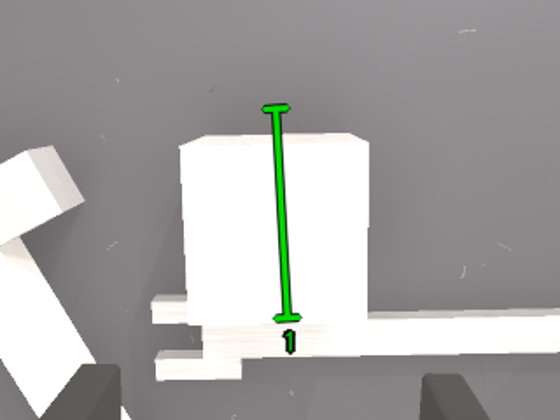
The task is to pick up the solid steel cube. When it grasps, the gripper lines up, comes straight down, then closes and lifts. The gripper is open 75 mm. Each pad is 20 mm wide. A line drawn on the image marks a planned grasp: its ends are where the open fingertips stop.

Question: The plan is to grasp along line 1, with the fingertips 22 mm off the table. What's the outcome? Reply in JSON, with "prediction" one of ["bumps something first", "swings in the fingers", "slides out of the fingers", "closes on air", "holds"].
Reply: {"prediction": "holds"}
